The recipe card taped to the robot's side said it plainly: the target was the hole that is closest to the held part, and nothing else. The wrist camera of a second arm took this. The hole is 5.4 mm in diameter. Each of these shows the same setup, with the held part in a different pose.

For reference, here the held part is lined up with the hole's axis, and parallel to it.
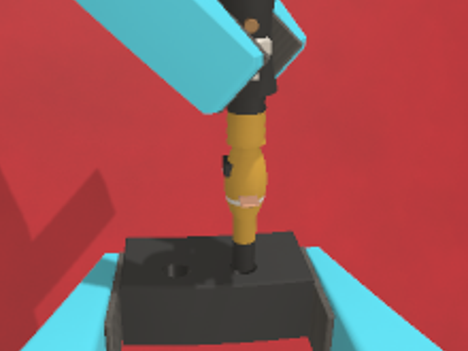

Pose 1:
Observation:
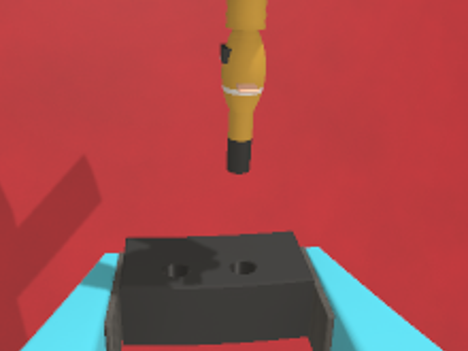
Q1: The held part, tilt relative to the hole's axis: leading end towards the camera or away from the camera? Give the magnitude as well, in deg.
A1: away, 1 degree
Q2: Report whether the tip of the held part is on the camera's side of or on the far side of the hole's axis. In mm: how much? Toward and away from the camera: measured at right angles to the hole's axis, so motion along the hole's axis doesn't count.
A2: far side, 0.8 mm
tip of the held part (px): [237, 169]
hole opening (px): [243, 267]
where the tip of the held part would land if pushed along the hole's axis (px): [235, 265]
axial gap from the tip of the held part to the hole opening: 22.8 mm
